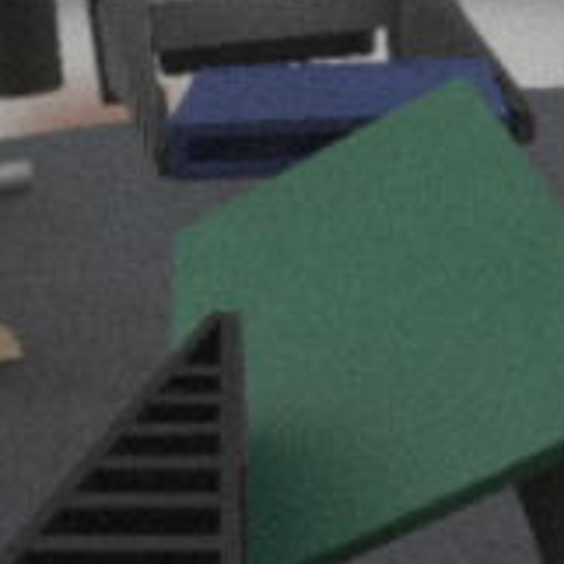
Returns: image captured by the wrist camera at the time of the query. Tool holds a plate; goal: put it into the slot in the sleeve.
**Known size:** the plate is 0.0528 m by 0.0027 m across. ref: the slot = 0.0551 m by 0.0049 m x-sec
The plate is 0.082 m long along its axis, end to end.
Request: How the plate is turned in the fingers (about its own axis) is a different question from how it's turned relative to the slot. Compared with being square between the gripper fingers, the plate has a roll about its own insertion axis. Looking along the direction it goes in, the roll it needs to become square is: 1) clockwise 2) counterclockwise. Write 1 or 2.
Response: 1
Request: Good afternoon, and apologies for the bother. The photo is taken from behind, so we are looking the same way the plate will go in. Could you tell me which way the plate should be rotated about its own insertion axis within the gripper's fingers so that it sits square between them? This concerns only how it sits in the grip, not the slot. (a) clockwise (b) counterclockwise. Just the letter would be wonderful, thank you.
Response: a
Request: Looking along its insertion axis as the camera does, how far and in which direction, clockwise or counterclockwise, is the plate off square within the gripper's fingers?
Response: It's 32° counterclockwise off square in the fingers.
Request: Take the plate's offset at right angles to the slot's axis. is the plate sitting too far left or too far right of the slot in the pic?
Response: too far left
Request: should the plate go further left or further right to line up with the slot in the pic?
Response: further right
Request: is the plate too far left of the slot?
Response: yes
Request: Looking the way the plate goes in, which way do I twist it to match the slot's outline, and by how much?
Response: Clockwise, 26°
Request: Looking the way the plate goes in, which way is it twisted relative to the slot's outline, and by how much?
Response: Counterclockwise, 26°
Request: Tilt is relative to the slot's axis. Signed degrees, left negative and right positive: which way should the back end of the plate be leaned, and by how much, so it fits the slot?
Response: -9°
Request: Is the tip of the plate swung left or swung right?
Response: It's swung left.
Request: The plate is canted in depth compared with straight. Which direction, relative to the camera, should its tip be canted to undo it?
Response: Away from the camera
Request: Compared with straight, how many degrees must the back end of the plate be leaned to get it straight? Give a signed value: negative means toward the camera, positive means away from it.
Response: -3°
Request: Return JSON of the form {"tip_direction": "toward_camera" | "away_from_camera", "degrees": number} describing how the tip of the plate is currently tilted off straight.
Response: {"tip_direction": "toward_camera", "degrees": 3}
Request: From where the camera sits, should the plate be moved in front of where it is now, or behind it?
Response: behind
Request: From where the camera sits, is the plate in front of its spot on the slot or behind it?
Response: in front
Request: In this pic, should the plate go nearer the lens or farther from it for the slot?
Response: Farther
